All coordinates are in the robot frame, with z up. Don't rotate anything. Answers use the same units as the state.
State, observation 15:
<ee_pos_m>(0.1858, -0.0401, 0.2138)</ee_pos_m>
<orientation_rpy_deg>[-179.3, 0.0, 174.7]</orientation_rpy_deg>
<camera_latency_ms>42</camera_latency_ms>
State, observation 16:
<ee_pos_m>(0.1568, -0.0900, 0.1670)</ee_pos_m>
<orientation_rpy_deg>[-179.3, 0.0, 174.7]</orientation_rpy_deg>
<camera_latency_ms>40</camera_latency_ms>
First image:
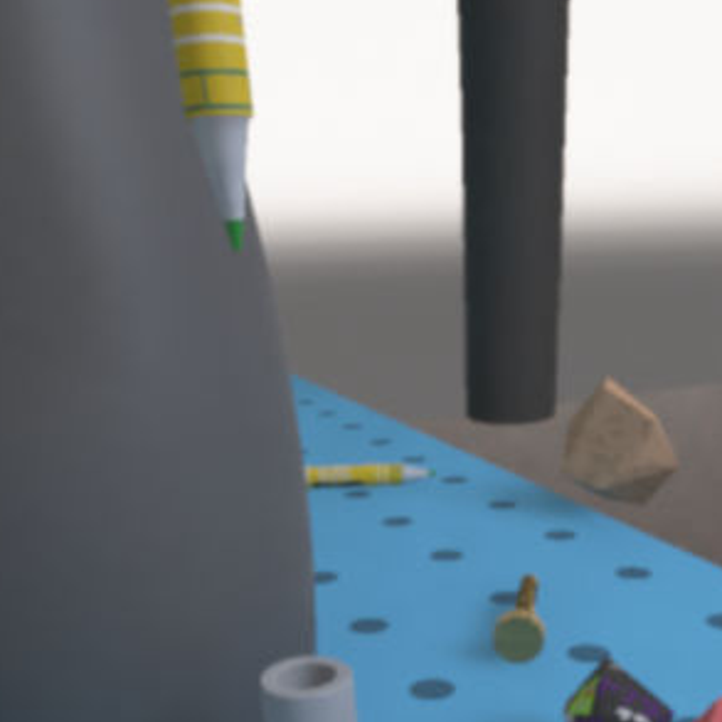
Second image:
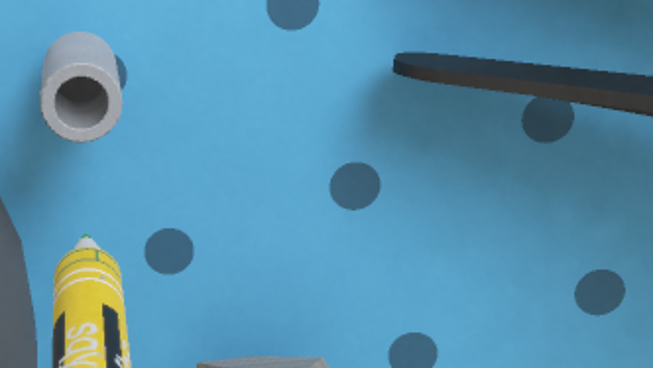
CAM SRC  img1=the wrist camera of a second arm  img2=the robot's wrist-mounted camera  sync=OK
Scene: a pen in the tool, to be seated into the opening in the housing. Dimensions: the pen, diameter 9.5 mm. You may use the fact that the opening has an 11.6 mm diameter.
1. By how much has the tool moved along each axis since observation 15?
(-0.0290, -0.0499, -0.0468)
